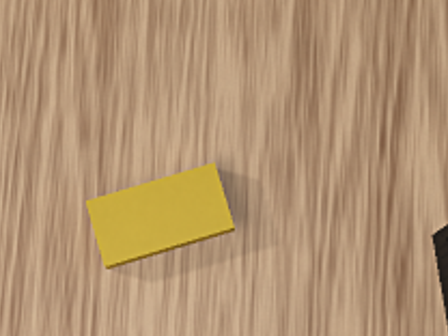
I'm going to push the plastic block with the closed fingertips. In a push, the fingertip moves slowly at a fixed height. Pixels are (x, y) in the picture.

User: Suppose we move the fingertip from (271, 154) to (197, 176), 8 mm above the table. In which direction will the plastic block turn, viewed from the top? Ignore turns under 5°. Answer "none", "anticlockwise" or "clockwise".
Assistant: anticlockwise
